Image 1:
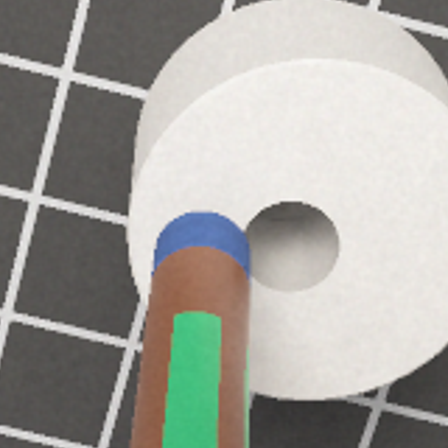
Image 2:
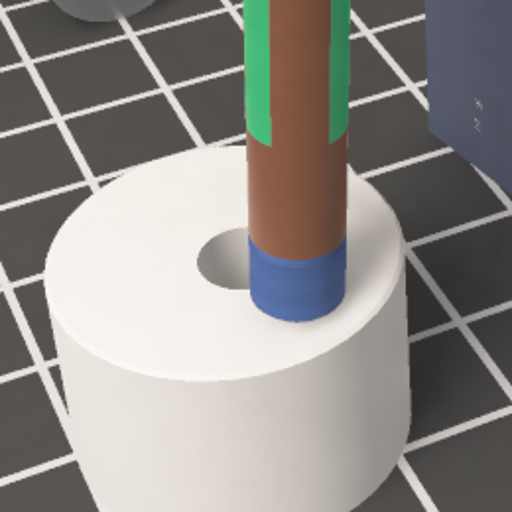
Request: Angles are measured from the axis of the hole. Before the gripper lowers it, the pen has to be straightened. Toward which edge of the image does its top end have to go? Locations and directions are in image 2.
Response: Left
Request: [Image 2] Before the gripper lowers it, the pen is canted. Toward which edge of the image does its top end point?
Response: Right
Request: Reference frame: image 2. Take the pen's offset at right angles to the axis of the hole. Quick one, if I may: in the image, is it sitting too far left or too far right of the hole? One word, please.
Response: right
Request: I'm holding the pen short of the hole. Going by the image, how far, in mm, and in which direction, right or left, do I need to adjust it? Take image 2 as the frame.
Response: 5.2 mm, left
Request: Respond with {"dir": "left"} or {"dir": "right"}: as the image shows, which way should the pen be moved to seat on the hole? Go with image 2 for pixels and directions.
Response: {"dir": "left"}
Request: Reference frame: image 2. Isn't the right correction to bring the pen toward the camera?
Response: No
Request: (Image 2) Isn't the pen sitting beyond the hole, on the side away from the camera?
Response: No
